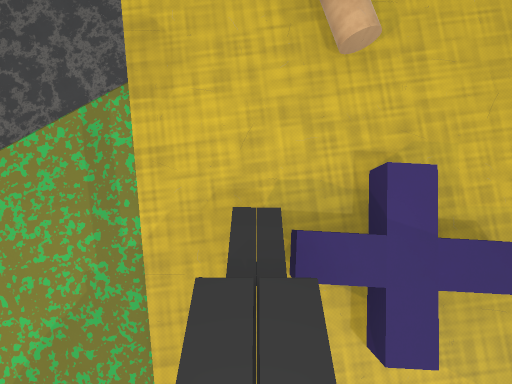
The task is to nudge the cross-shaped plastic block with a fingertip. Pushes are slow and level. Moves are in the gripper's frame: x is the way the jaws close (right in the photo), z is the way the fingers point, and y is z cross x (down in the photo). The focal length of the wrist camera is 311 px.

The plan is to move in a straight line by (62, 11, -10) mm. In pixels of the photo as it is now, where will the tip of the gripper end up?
(374, 252)

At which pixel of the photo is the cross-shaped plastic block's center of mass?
(400, 259)

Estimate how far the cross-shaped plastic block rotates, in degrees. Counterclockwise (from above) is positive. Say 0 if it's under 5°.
0

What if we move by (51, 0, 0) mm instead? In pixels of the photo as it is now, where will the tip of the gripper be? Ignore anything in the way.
(352, 223)

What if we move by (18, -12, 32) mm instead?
(287, 169)
